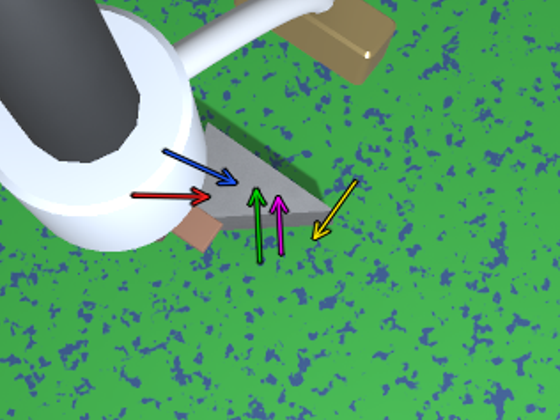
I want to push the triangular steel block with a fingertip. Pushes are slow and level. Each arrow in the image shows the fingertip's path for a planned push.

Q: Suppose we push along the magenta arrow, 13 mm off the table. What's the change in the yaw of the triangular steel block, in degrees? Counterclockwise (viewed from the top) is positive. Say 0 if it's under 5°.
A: 30
